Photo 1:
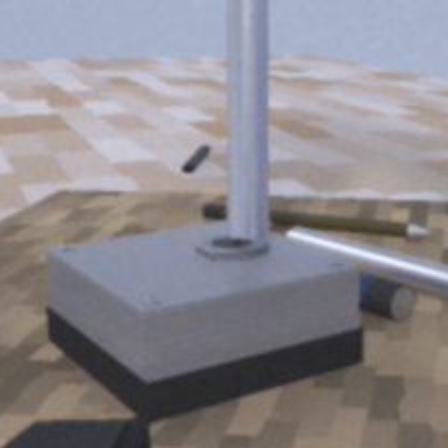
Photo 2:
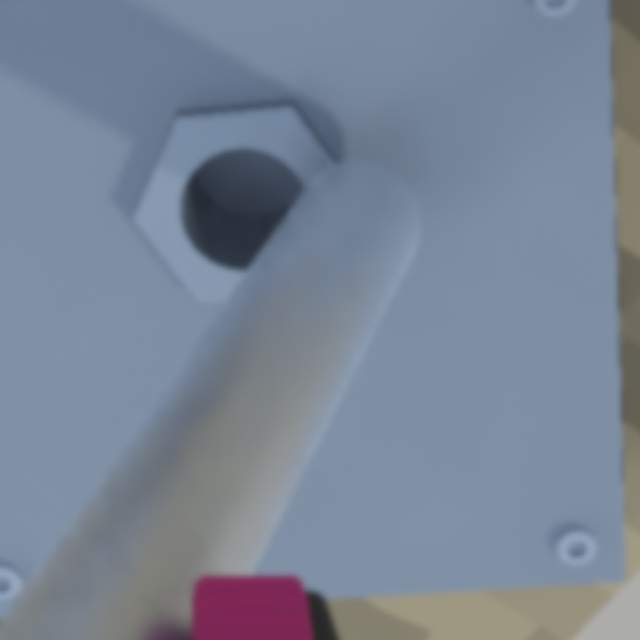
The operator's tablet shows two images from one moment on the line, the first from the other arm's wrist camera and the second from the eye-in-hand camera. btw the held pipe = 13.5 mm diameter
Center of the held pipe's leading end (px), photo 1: (248, 236)
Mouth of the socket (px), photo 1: (231, 242)
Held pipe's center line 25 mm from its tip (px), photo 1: (247, 160)
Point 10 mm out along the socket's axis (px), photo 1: (231, 214)
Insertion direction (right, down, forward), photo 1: [-0.01, 0.96, 0.28]
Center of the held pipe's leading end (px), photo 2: (358, 223)
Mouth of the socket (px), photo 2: (243, 210)
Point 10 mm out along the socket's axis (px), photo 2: (237, 243)
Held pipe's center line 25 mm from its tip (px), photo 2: (317, 291)
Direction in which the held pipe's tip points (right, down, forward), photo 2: [0.26, -0.43, 0.87]
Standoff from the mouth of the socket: 5 mm
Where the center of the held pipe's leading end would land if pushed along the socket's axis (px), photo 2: (359, 207)
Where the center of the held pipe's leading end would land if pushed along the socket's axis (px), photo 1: (248, 251)
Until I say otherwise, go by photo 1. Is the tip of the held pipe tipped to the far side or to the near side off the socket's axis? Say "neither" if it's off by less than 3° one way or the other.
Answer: Near side
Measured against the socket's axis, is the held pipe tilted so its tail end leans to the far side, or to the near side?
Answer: Far side
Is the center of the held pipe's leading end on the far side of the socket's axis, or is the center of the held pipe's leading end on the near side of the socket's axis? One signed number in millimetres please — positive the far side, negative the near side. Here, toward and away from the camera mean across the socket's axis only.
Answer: -11
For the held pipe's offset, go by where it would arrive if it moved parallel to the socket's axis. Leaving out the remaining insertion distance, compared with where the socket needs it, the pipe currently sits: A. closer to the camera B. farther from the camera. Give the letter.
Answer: A
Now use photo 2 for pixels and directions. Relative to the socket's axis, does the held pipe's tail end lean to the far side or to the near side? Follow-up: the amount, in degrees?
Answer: 4° to the near side
